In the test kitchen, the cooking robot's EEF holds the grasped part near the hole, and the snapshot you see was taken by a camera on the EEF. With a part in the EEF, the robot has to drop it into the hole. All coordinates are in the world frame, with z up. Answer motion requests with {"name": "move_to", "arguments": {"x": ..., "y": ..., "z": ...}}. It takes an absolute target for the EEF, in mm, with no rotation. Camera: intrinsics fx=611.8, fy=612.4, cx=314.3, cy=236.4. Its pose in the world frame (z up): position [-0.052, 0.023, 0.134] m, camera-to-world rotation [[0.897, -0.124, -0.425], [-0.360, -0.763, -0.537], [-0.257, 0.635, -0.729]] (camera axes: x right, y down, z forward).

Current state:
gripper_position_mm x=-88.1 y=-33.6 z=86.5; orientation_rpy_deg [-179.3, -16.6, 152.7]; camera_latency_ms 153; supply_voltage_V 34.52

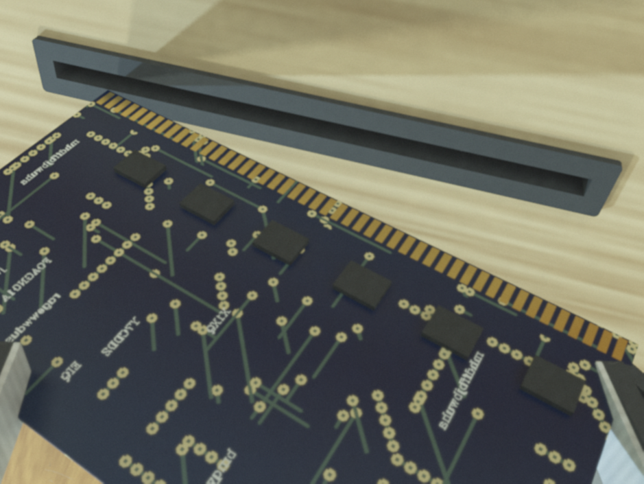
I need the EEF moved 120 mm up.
{"name": "move_to", "arguments": {"x": -88.1, "y": -33.6, "z": 206.5}}
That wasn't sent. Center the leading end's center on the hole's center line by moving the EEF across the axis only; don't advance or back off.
{"name": "move_to", "arguments": {"x": -95.0, "y": -27.2, "z": 86.5}}
